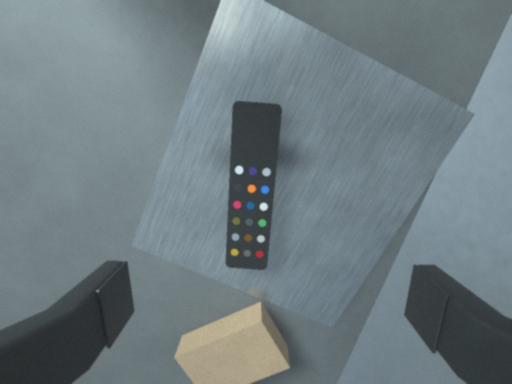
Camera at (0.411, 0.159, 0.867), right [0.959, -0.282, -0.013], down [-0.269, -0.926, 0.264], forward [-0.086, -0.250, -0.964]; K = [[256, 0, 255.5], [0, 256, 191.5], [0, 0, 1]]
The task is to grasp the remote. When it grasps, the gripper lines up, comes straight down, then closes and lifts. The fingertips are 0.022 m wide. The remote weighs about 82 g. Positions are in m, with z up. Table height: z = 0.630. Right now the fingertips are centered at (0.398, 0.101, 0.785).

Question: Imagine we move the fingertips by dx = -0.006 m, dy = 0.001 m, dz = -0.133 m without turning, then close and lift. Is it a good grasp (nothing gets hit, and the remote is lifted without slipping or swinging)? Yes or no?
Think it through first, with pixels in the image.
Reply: Open fingertips: (197, 192) and (314, 193)
Their height above the table: 0.021 m
Way in: clear.
Between the pads: nothing. They close 0.005 m short of it.
Answer: No

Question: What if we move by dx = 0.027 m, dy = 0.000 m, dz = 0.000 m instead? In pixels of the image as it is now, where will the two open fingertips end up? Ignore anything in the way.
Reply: (198, 269) and (482, 273)

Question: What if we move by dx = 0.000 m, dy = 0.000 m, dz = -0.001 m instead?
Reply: (132, 285) and (406, 288)

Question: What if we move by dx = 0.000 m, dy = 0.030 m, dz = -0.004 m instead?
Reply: (102, 209) and (390, 212)

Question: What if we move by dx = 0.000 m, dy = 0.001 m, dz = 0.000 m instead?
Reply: (130, 284) and (407, 287)

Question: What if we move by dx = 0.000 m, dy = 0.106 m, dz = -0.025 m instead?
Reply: (48, 3) and (330, 3)

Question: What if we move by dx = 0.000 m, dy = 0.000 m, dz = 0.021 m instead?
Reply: (96, 331) and (449, 336)

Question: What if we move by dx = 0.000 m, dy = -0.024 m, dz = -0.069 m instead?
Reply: (196, 252) and (354, 254)
